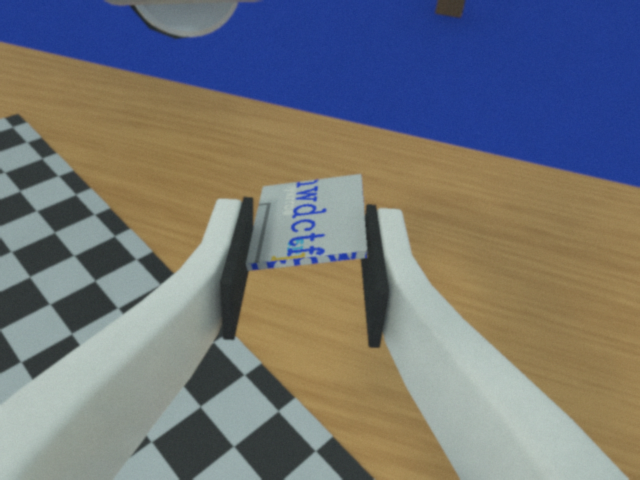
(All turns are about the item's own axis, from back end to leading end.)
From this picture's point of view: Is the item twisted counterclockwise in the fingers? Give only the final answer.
Yes

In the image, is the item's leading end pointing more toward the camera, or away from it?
Away

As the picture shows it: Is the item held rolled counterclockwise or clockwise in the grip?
Counterclockwise

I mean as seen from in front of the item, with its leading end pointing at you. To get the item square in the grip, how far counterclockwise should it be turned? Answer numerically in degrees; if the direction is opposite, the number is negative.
12
